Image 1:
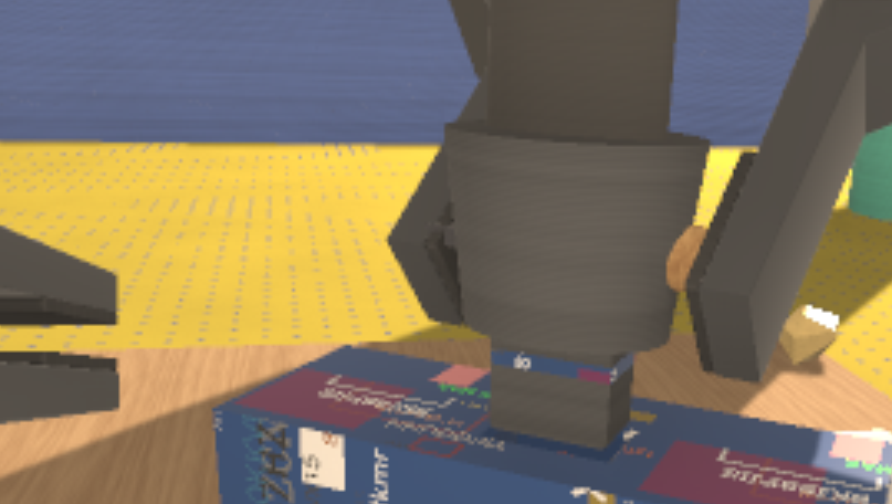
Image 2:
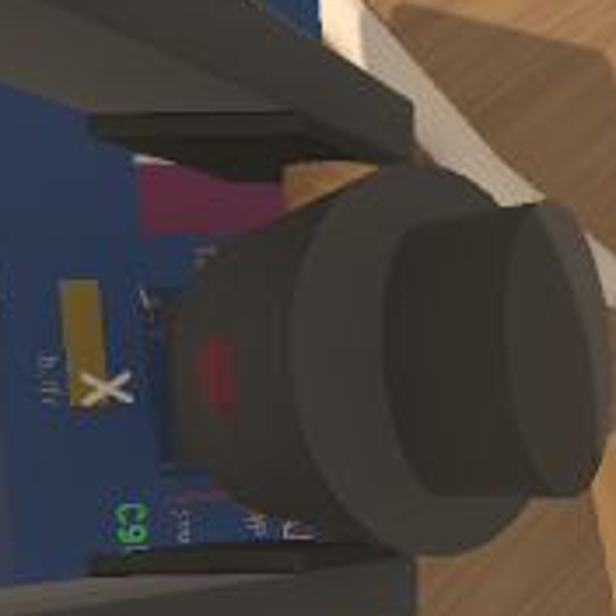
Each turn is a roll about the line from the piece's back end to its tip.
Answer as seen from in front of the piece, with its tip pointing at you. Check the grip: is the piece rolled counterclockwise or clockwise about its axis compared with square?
clockwise
